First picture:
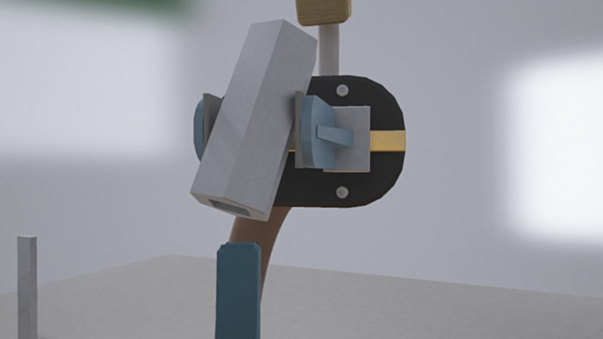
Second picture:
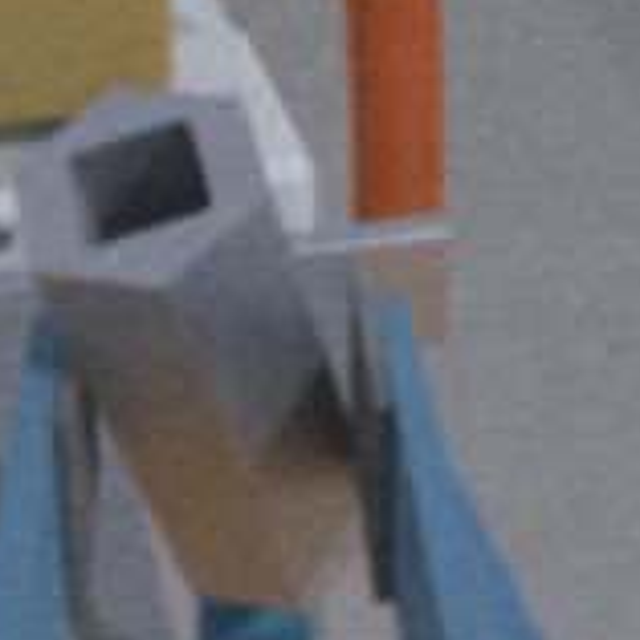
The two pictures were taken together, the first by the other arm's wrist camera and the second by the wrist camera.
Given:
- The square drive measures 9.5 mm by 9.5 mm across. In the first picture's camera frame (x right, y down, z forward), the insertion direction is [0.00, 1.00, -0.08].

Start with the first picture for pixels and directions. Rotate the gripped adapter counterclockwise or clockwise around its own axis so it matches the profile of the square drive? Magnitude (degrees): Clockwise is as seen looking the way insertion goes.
counterclockwise, 1°
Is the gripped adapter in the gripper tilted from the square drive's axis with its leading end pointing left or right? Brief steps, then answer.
Leading end at [230, 208]
30 mm back along its center line: [265, 100]
If it were straight, that would be at [231, 87]
The difference has a component of 34.7 px right
At about 3.93 px/mm, that's 34.7 / 3.93 = 8.8 mm
Its back end leans asin(8.8 / 30) = 17° that way, so its leading end points left
=> left
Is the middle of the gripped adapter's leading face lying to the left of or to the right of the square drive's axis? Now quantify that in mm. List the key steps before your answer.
Leading end at [230, 208], square drive at [239, 243]
Gap along the axis ≈ 8.4 mm
Pushed straight on, it lands at [229, 243]
Its miss has a component of 10.2 px left
Scale that way ≈ 4.19 px/mm
Offset = 10.2 / 4.19 = 2.4 mm
=> left, 2.4 mm
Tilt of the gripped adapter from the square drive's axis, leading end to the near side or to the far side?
near side
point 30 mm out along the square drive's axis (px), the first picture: [241, 120]
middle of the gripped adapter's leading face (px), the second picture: [276, 516]
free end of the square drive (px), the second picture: [251, 586]
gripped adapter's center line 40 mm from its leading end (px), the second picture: [165, 249]
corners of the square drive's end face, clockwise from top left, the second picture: [202, 563], [282, 550], [301, 610], [218, 624]
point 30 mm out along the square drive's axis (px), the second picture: [248, 335]
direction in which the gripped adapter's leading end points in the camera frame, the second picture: [0.21, 0.69, 0.69]
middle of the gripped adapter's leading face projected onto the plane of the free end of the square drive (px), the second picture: [276, 582]
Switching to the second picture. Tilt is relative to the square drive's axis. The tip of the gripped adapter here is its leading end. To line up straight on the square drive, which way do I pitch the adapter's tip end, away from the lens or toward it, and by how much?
Toward the lens, 15°
